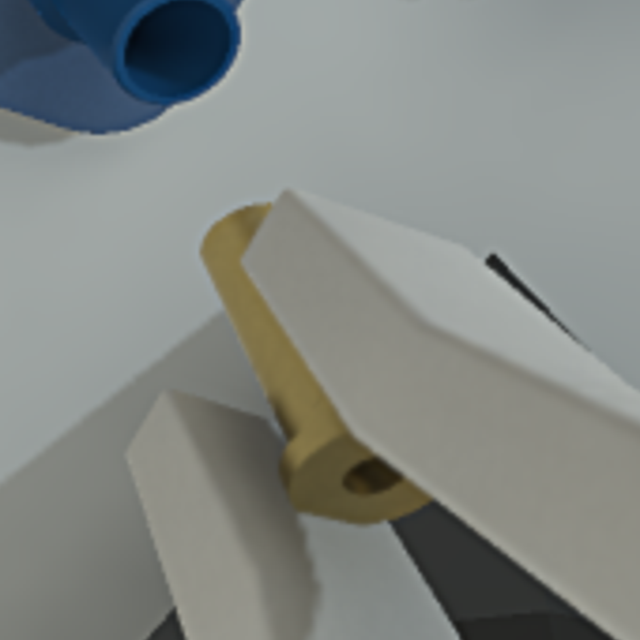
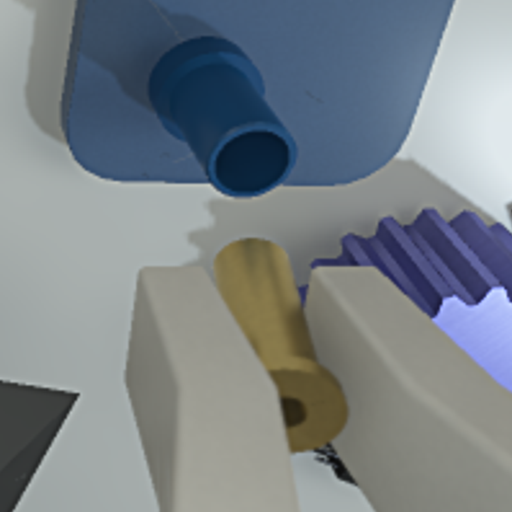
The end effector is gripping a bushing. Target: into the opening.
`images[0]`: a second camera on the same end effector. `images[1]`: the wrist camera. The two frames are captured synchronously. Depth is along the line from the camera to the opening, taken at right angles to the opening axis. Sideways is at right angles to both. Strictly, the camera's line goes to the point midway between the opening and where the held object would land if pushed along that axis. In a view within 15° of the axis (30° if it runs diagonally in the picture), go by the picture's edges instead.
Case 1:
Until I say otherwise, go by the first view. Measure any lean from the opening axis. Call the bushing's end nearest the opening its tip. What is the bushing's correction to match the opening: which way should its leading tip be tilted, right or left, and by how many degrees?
Left, 9.8 degrees

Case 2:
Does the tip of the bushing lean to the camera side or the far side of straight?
It leans to the camera side, by 6.6°.

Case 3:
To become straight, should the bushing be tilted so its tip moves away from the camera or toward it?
It should be tilted so its tip moves away from the camera.

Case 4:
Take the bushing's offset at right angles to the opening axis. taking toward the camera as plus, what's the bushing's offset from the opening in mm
-5.0 mm
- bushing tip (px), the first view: [254, 242]
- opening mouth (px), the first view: [177, 48]
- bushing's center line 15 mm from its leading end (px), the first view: [322, 374]
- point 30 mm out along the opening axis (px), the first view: [327, 208]
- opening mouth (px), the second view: [252, 162]
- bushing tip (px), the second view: [251, 267]
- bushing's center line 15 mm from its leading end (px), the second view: [270, 349]
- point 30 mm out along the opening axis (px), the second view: [340, 296]
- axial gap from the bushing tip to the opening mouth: 22.7 mm
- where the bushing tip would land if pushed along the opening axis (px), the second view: [196, 170]
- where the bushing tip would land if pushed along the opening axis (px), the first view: [152, 119]
